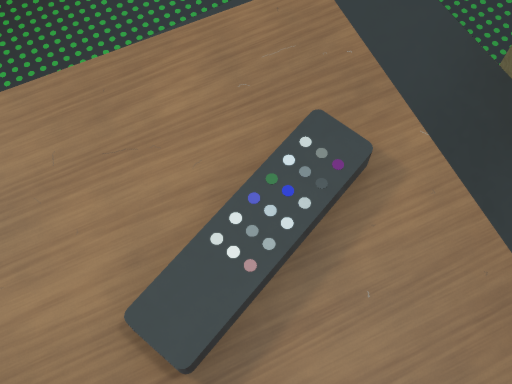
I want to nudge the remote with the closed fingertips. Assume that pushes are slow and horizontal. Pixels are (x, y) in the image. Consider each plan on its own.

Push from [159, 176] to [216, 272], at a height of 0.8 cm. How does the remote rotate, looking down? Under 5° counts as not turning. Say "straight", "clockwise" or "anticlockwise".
anticlockwise

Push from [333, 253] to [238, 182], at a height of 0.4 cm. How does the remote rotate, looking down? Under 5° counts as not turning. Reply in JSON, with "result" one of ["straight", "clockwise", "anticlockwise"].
{"result": "anticlockwise"}

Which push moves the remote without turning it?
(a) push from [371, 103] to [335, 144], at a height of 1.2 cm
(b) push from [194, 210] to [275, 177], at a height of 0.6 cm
(a)

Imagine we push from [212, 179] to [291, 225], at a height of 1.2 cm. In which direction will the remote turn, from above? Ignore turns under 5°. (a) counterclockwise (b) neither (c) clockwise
c

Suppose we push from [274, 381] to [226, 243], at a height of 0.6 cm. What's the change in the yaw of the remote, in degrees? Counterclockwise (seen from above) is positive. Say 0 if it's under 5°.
-26

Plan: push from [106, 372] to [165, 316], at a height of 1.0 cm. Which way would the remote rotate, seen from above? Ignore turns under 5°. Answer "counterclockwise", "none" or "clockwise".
none

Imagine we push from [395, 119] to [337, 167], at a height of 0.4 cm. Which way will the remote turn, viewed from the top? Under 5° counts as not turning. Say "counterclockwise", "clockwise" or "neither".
neither

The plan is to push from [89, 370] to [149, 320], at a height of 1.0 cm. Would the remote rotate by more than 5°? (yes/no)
no
